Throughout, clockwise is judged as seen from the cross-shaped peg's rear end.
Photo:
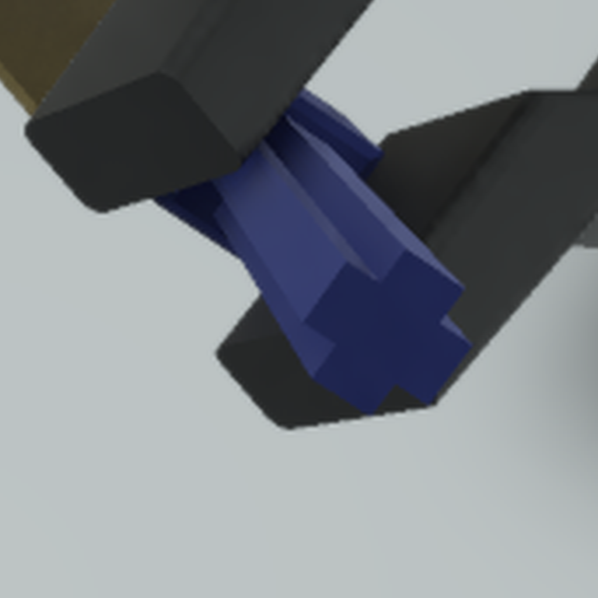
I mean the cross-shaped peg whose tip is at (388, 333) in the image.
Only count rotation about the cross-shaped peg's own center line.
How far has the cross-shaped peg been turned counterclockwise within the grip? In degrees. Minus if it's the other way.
-16
